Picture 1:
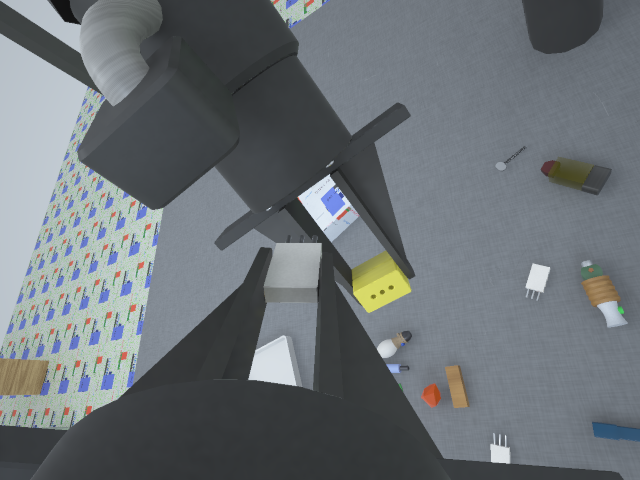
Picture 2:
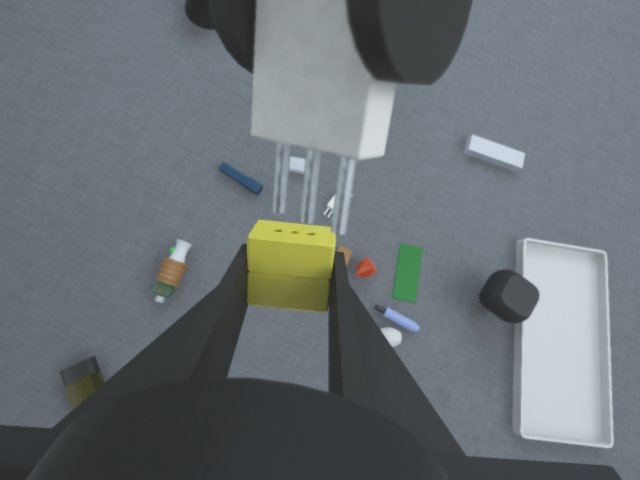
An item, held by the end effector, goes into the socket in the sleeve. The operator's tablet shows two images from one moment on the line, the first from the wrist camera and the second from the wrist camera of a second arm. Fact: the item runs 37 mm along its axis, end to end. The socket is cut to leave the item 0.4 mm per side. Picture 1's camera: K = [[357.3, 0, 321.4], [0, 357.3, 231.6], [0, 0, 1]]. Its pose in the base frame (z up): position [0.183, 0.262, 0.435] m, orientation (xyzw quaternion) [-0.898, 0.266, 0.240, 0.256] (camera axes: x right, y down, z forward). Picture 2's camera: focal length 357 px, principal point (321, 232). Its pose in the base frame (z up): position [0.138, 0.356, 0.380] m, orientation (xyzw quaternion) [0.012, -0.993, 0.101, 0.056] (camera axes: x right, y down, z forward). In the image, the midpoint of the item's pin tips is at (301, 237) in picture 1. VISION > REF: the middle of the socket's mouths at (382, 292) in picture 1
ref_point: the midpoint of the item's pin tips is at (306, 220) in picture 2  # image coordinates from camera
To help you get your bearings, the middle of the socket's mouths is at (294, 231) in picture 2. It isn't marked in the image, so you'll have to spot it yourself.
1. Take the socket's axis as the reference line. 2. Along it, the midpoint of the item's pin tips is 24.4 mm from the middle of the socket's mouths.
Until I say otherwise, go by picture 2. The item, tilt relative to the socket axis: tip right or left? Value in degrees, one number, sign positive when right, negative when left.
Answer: -1
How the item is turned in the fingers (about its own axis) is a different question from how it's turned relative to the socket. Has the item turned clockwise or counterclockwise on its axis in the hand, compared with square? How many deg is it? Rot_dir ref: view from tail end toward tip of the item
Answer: 6 degrees counterclockwise
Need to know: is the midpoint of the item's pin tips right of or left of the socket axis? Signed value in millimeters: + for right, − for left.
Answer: +2
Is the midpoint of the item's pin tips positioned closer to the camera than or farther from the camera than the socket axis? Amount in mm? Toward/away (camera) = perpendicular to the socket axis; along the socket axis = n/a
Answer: 57 mm closer
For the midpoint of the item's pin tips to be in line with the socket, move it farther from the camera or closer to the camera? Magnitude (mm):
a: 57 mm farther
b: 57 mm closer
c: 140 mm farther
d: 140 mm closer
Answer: a
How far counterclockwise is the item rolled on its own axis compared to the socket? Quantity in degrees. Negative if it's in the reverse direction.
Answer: -33
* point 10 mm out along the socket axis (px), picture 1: (385, 304)
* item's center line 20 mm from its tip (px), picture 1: (296, 264)
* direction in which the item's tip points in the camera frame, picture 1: [0.04, -0.45, 0.89]
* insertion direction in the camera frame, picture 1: [0.03, -0.44, 0.90]
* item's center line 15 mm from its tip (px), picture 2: (319, 103)
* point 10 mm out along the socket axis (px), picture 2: (296, 200)
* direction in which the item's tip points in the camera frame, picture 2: [-0.11, 0.93, 0.36]
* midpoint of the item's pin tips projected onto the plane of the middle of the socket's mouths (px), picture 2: (295, 363)
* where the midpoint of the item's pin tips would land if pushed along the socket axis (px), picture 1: (306, 213)
